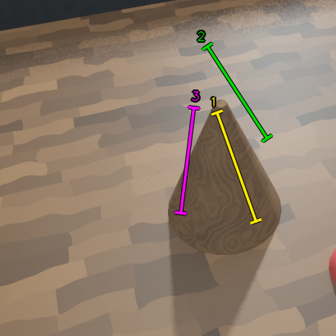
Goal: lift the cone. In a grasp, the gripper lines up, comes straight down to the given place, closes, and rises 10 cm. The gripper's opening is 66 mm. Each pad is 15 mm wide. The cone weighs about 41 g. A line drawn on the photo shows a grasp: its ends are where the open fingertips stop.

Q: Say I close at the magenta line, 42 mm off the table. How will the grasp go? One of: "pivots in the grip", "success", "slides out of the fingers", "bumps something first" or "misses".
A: slides out of the fingers
